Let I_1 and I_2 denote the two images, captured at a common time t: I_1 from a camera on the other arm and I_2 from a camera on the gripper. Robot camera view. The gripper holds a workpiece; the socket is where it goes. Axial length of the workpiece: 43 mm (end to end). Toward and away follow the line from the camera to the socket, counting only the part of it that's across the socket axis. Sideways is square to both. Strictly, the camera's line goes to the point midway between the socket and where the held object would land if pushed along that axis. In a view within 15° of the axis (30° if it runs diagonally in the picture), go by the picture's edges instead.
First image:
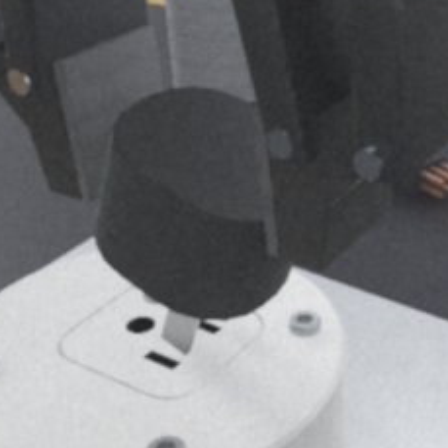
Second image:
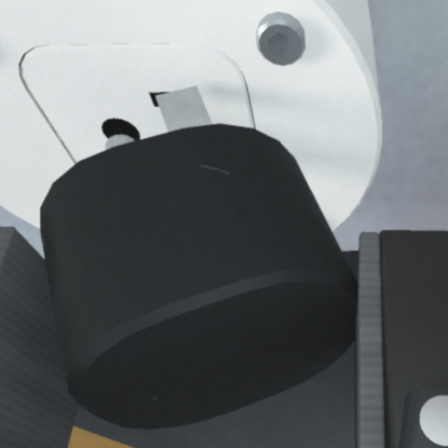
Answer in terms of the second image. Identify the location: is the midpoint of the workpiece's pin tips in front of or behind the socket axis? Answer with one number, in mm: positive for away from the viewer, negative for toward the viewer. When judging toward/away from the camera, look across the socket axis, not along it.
-3.1

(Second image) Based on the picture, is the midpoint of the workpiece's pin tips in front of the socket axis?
yes

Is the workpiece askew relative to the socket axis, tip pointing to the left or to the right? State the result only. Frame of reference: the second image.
left

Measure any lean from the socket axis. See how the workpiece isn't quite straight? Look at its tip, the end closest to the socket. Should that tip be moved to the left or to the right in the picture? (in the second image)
Right
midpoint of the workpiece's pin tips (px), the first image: [176, 314]
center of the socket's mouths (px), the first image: [163, 334]
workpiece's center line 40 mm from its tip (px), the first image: [218, 164]
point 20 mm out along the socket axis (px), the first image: [152, 250]
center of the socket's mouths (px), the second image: [156, 131]
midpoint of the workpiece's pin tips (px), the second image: [157, 135]
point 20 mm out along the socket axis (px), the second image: [140, 226]
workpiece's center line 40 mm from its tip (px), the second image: [228, 341]
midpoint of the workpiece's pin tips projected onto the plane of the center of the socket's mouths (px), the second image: [160, 118]
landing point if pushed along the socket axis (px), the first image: [178, 329]
